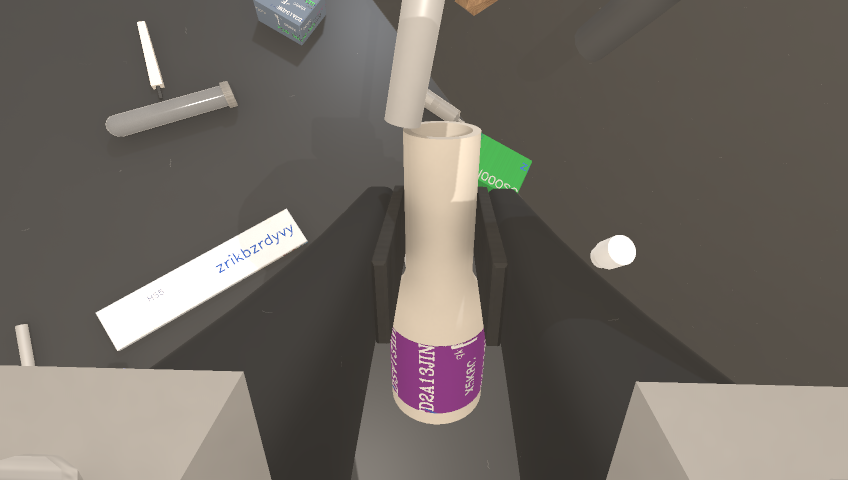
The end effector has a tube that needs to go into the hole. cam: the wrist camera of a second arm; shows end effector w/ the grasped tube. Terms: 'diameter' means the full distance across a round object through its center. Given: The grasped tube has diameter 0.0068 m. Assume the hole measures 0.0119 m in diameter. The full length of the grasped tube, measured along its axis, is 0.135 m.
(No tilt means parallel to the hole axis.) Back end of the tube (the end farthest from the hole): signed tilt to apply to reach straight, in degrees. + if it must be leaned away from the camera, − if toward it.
2°
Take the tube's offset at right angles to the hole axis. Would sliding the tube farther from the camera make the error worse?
No
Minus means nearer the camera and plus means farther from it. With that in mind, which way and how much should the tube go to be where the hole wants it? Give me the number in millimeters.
+2.3 mm
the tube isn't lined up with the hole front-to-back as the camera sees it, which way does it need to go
back, away from the camera
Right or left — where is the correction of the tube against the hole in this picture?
Right
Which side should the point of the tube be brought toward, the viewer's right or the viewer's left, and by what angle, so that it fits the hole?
The viewer's right, 11°
